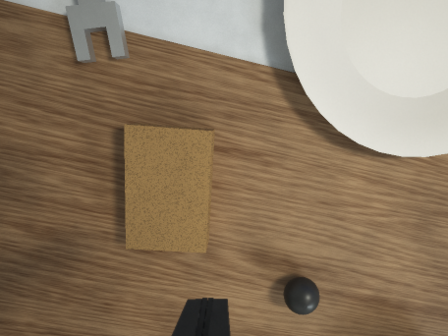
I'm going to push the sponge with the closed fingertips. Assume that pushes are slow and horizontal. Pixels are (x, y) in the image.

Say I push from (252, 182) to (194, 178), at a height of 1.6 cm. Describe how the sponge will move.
It slides, and turns counterclockwise by about 5° (seen from above).
